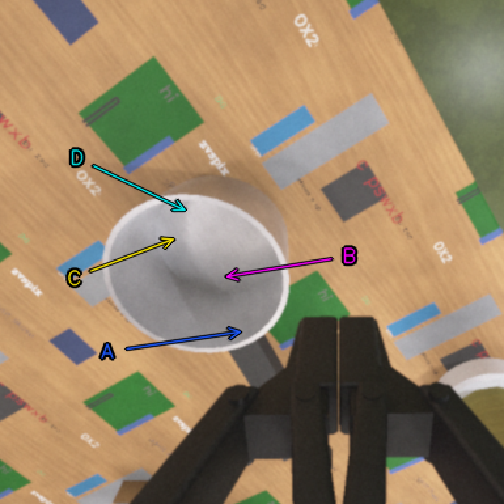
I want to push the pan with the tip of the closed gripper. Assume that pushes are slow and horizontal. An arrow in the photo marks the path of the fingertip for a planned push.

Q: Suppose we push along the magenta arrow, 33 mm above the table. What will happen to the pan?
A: It slides along with almost no turn.
